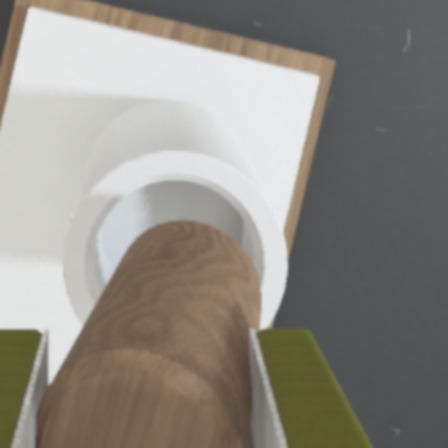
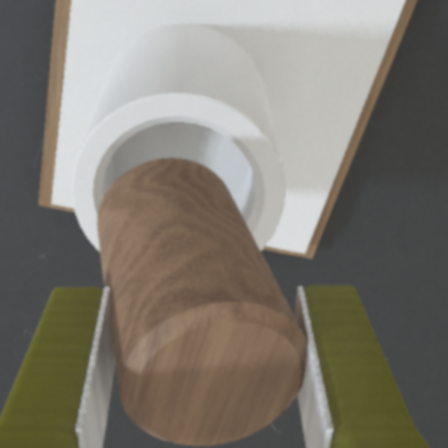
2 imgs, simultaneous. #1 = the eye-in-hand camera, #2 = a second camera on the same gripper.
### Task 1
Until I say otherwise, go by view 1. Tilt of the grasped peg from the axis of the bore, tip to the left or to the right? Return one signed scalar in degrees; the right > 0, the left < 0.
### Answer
11

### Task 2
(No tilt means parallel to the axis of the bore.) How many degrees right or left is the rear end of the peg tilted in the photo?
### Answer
11° left.
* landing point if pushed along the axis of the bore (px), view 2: [167, 195]
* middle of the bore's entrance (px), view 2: [178, 199]
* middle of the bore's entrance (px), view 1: [174, 263]
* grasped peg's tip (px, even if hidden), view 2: [165, 218]
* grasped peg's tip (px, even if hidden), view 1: [188, 289]
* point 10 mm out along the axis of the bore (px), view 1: [176, 284]
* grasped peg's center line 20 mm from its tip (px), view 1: [172, 341]
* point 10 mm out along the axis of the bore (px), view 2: [177, 221]
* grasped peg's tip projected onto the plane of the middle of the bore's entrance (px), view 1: [186, 267]

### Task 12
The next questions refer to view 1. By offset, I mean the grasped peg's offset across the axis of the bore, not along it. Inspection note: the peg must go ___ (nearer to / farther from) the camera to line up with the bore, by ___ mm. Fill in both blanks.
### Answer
Nearer to, 1.1 mm

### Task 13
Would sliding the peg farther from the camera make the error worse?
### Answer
Yes
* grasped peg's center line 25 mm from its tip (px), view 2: [186, 284]

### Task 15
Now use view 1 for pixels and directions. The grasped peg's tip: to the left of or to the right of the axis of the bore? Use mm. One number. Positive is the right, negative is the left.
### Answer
2.4

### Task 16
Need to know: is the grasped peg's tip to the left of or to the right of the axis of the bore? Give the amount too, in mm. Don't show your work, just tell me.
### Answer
2.4 mm right
